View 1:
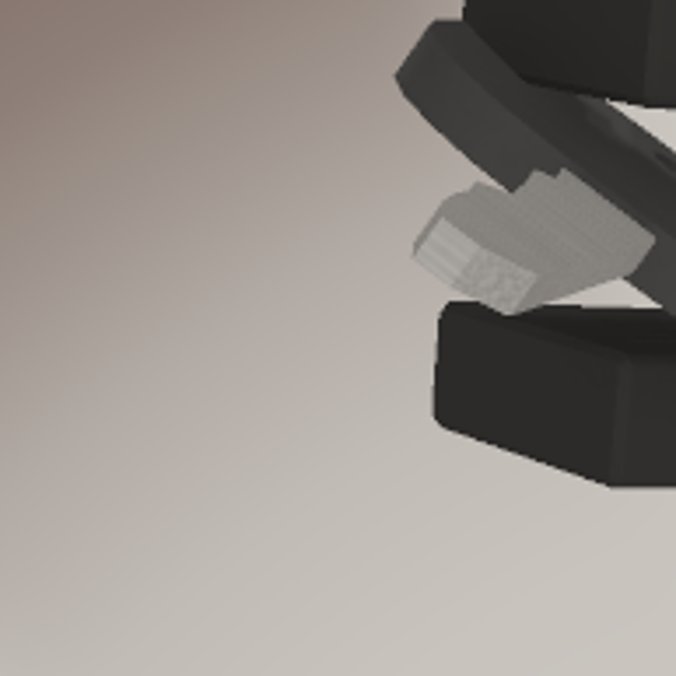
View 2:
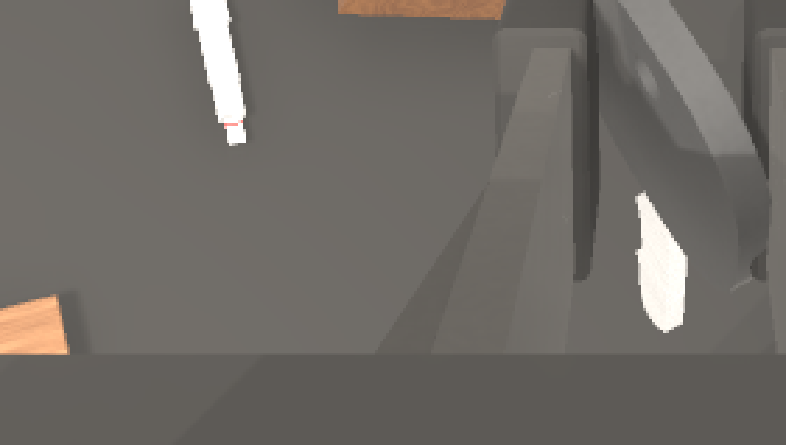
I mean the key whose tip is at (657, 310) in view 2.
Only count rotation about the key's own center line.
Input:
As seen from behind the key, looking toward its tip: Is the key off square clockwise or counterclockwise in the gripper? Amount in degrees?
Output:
31° counterclockwise
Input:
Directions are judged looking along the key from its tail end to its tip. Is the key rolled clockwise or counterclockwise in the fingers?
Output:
Counterclockwise
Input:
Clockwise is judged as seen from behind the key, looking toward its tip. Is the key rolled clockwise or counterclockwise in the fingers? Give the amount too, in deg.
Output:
31° counterclockwise
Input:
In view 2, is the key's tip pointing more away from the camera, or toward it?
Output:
Away
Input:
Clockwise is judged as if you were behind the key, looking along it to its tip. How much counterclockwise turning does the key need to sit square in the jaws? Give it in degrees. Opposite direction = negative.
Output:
-31
